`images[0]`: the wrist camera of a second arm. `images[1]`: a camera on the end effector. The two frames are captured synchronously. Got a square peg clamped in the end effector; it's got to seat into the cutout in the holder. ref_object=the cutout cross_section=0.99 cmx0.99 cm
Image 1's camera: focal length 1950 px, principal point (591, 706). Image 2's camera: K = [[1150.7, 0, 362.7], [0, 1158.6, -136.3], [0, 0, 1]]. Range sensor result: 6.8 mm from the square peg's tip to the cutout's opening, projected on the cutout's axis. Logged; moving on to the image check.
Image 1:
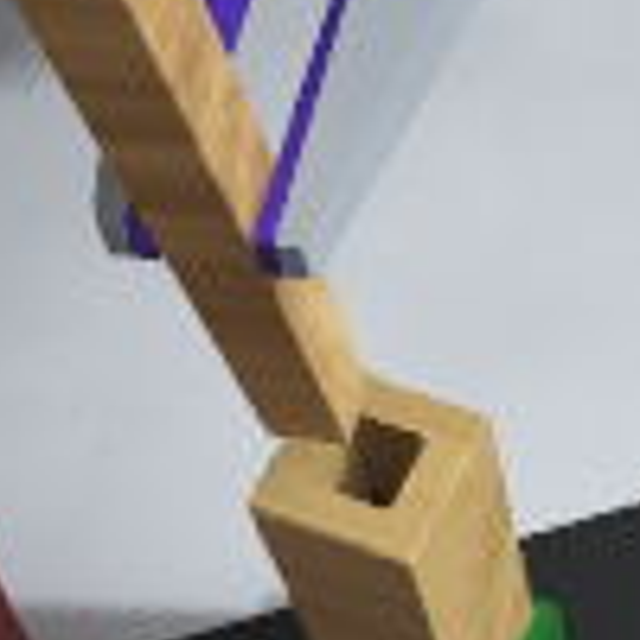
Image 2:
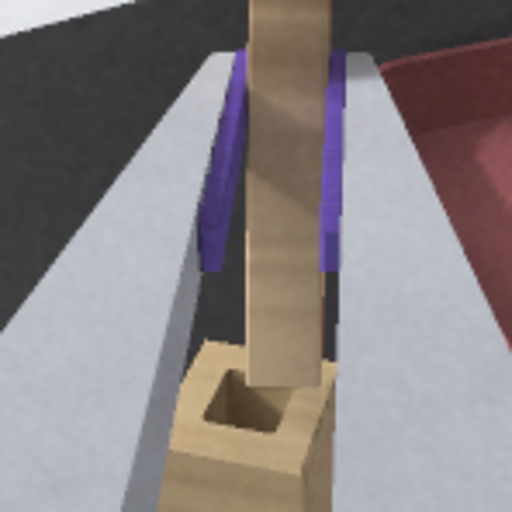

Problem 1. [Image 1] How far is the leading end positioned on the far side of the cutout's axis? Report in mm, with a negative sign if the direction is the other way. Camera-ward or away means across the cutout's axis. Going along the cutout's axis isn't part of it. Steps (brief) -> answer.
Image 1: leading end at (318, 402), cutout at (368, 459)
Image 2: leading end at (285, 367), cutout at (250, 400)
Let g be the gap along the axis, d the offset away from image 1's camera, and s the offset to the right in image 1
s ≈ -3.0 mm
In image 1 it looks 7.2 mm out along the axis: 0.53 g + 0.85 d + 0.01 s = 7.2
In image 2 it looks 3.4 mm out along the axis: 0.76 g - 0.59 d - 0.26 s = 3.4
Solving: g = 6.8 mm, d = 4.3 mm
So: 4.3

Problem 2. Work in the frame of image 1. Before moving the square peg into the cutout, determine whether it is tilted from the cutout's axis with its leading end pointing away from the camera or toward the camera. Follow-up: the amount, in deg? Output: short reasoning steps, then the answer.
If it were straight, the square peg would be seen about 34° from end-on
It's seen about 30° from end-on
Its rear end leans 34 - 30 = 4° toward the camera, so its leading end points away from the camera
So: Away, 4°

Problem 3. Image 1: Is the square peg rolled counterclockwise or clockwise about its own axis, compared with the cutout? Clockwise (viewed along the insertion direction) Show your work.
Across its leading end, its midline runs from (281, 398) to (355, 407)
Matched to the cutout, that would run from (284, 390) to (352, 415)
So it's rolled about 13° counterclockwise
So: Counterclockwise
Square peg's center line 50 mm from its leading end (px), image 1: (172, 120)
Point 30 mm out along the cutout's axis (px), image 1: (312, 296)
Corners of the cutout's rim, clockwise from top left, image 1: (348, 408), (429, 437), (388, 511), (306, 481)
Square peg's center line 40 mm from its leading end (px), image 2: (290, 62)
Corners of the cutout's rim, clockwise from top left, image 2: (227, 368), (297, 380), (275, 435), (200, 420)
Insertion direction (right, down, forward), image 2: [-0.01, 0.96, 0.27]
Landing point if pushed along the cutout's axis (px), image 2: (285, 413)
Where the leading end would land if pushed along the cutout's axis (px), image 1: (330, 436)
